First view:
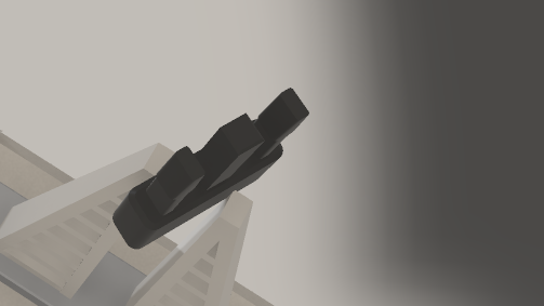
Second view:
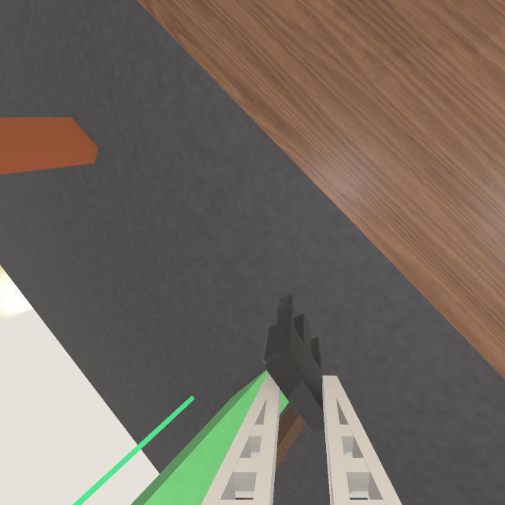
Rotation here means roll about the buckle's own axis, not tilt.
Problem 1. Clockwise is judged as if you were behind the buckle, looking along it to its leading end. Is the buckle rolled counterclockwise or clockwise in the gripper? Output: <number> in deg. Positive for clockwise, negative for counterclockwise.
-27.6
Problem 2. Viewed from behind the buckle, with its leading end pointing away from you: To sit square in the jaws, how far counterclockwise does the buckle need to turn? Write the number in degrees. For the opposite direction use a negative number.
-27.6
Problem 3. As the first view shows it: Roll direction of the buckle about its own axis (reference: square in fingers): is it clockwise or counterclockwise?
Clockwise
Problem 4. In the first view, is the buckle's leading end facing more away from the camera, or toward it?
Toward
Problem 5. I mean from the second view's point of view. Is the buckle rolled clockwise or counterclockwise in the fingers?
Counterclockwise
